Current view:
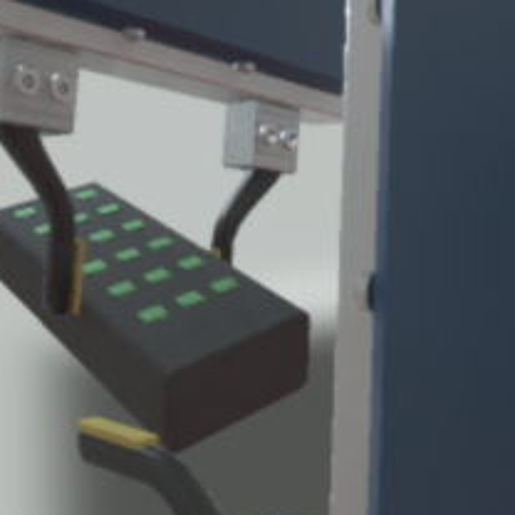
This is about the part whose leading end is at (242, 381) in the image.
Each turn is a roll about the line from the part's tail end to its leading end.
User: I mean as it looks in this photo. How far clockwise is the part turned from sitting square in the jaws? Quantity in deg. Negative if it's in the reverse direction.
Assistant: -23
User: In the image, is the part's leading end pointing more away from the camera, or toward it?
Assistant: toward
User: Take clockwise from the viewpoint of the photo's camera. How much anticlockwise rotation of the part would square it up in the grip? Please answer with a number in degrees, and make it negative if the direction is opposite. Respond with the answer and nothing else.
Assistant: -23
